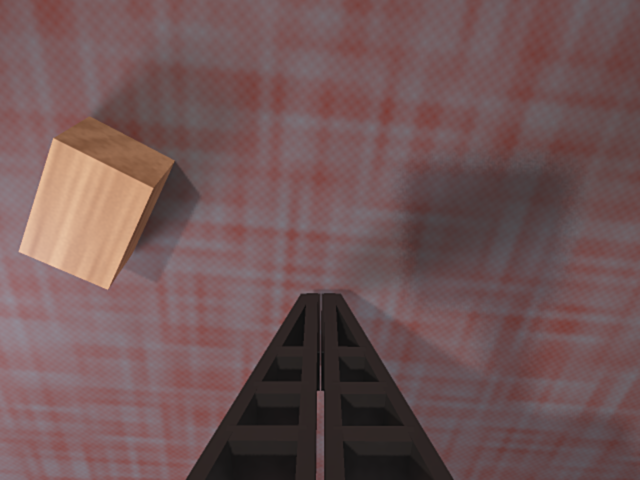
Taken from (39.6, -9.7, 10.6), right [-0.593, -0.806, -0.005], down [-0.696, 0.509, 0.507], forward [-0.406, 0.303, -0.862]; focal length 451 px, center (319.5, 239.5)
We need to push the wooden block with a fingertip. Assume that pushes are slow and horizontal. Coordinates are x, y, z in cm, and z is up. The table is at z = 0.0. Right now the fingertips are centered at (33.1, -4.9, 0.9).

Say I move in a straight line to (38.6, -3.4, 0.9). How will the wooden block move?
It slides, and turns counterclockwise by about 30° (seen from above).

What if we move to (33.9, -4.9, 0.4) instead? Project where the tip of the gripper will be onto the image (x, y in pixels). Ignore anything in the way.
(303, 281)

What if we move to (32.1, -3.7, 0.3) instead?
(307, 338)
